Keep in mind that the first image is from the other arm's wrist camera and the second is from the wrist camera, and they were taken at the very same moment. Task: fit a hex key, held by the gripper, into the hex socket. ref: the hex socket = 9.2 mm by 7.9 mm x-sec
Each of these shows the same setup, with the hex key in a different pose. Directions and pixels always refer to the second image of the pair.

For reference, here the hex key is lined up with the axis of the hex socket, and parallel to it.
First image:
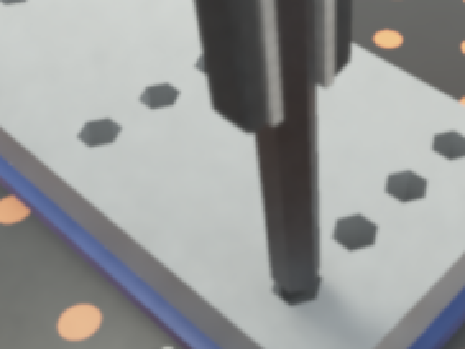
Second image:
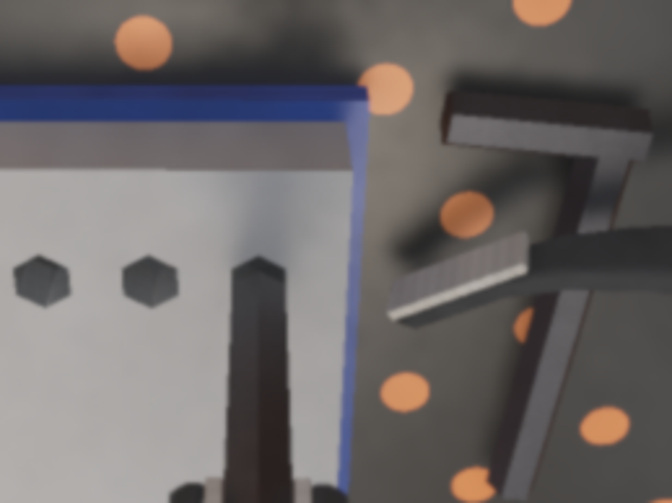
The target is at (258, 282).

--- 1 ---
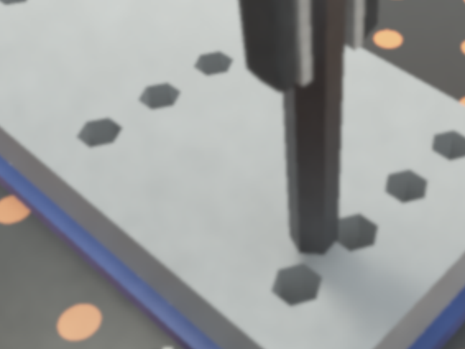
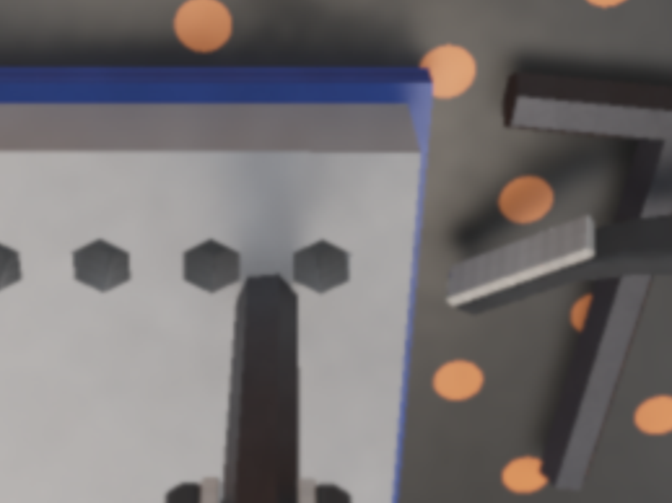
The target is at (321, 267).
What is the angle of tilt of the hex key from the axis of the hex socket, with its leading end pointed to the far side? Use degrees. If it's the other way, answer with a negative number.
0
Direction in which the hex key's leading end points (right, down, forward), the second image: [0.04, -0.50, 0.86]

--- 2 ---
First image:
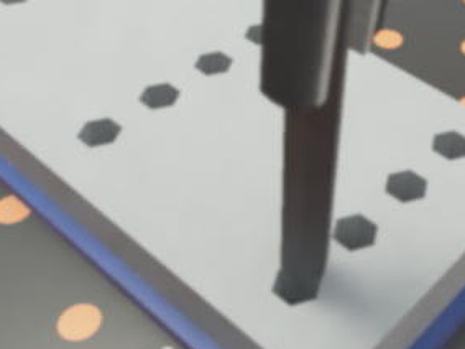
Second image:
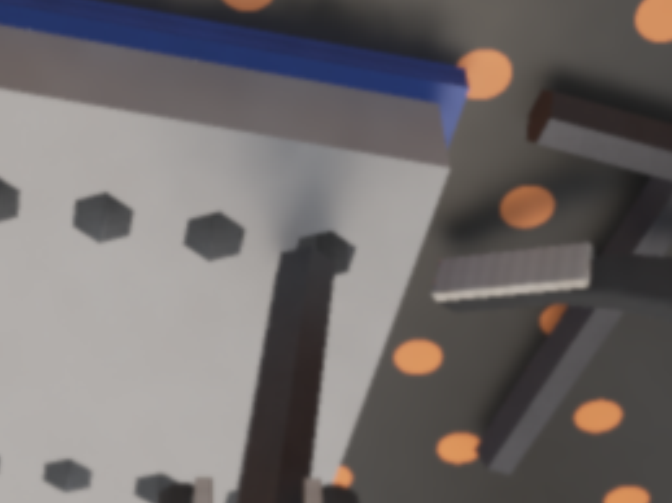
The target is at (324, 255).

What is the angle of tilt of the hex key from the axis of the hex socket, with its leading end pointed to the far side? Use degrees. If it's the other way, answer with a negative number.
+1
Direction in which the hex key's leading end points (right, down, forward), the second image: [0.14, -0.60, 0.78]
